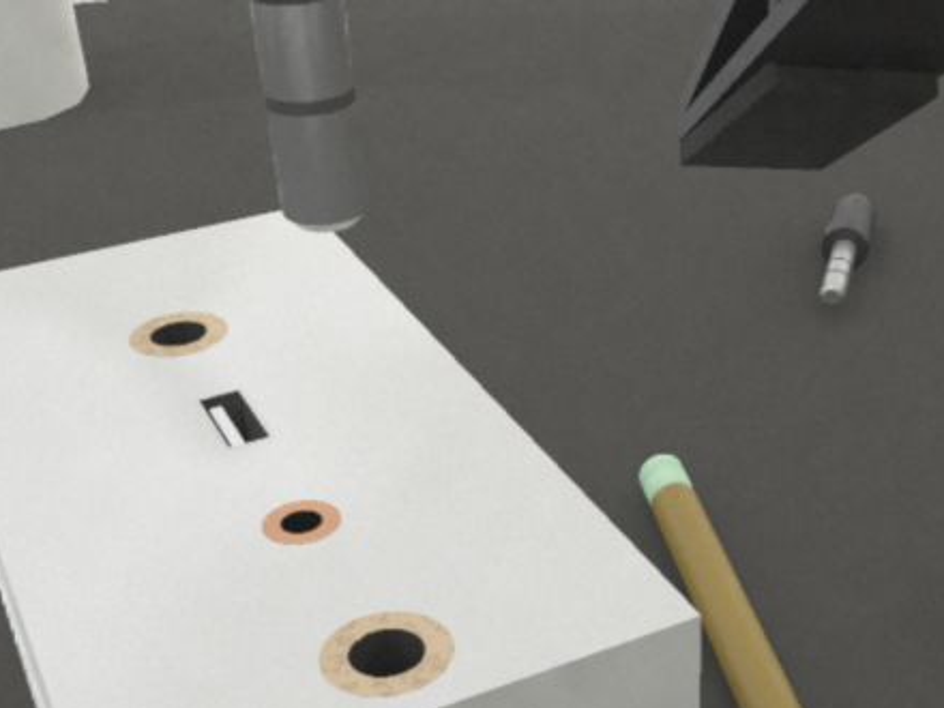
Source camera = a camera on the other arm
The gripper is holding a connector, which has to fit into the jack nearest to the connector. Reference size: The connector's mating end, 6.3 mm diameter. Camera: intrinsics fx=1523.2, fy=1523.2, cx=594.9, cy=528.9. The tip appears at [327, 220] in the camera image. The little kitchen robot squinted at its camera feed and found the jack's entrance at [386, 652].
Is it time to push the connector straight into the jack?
Yes. It's lined up and straight, so slide it straight in.

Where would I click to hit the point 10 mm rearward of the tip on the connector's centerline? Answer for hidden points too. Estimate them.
[308, 86]

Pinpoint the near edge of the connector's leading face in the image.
[328, 232]

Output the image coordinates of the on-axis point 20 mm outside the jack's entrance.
[360, 463]

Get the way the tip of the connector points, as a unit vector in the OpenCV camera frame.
[0.03, 0.82, 0.57]

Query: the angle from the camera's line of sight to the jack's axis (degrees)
52°

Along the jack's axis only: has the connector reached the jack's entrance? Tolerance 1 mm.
No

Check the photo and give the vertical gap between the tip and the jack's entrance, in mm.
41 mm

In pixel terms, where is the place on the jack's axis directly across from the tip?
[327, 220]

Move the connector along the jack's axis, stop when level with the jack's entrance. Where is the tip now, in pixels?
[386, 652]
